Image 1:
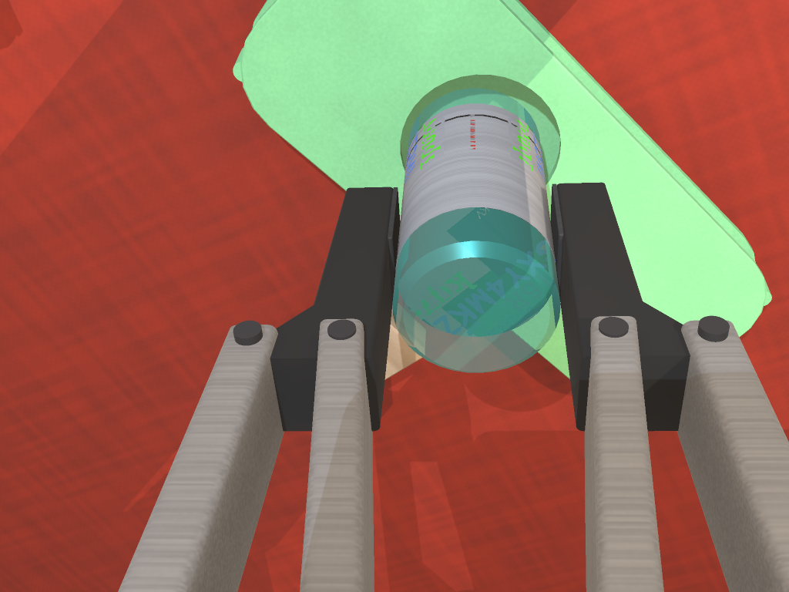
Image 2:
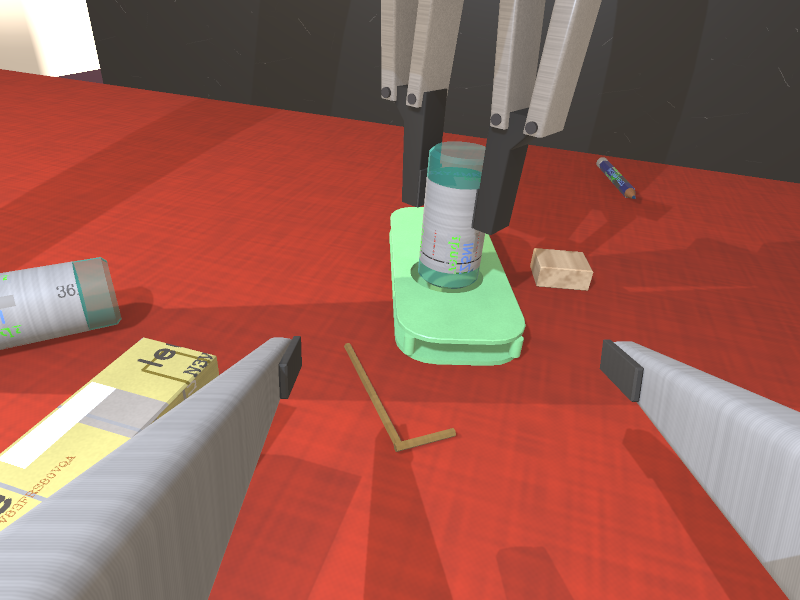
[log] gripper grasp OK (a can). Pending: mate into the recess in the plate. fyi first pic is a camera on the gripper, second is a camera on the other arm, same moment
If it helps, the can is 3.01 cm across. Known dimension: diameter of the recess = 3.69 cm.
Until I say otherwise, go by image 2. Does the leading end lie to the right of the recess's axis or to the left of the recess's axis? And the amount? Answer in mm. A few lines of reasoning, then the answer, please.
Leading end at (447, 275), recess at (446, 274)
Gap along the axis ≈ 0.2 mm
Pushed straight in, it lands at (447, 275)
Its miss has a component of 1.1 px to the right
Scale that way ≈ 1.99 px/mm
Offset = 1.1 / 1.99 = 0.6 mm
Answer: right, 0.6 mm
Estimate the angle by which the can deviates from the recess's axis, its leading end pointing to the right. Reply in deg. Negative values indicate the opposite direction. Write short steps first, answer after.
Leading end at (447, 275)
50 mm back along its center line: (459, 179)
If it were straight, that would be at (460, 179)
The difference has a component of 0.1 px to the left
At about 2.22 px/mm, that's 0.1 / 2.22 = 0.0 mm
Its back end leans asin(0.0 / 50) = 0° that way
Answer: 0
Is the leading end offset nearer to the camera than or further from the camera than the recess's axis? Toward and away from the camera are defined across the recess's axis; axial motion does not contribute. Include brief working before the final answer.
Image 2: leading end at (447, 275), recess at (446, 274)
Image 1: leading end at (473, 144), recess at (479, 149)
Let g be the gap along the axis, d the offset away from image 2's camera, and s the offset to the right in image 2
s ≈ 0.5 mm
In image 2 it looks -0.7 mm out along the axis: 0.88 g + 0.48 d = -0.7
In image 1 it looks -1.4 mm across the axis (right is positive): 0.53 d - 0.85 s = -1.4
Solving: g = 0.2 mm, d = -1.8 mm
Answer: nearer
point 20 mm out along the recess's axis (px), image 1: (480, 194)
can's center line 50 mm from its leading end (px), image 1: (475, 272)
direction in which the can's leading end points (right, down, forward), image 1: [0.06, -0.61, 0.79]
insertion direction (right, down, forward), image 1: [0.06, -0.61, 0.79]
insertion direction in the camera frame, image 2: [-0.07, 0.85, 0.52]
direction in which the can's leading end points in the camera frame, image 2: [-0.07, 0.85, 0.52]
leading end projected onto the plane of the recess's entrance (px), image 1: (473, 144)
